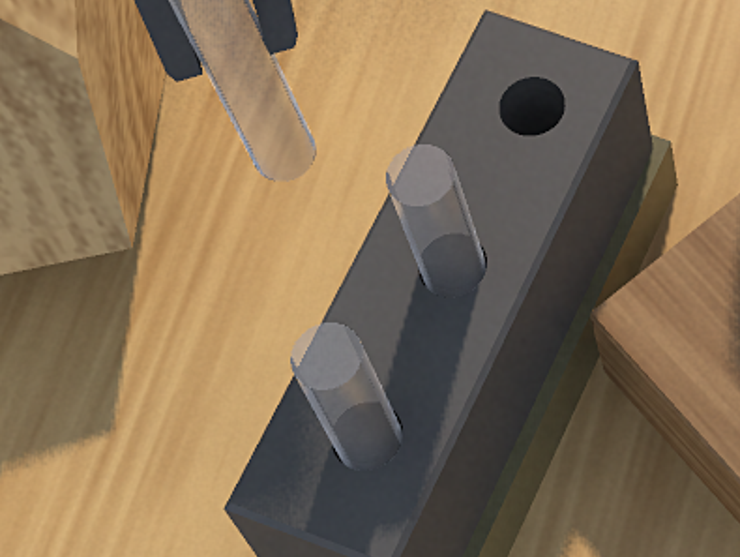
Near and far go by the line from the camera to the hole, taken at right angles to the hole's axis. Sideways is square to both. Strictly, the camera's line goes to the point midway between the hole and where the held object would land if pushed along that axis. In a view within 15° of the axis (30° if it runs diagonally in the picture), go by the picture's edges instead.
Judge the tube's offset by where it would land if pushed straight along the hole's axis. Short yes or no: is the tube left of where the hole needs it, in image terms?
Yes

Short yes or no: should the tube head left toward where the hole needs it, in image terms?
No

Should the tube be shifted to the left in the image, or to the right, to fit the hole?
It should be shifted to the right.
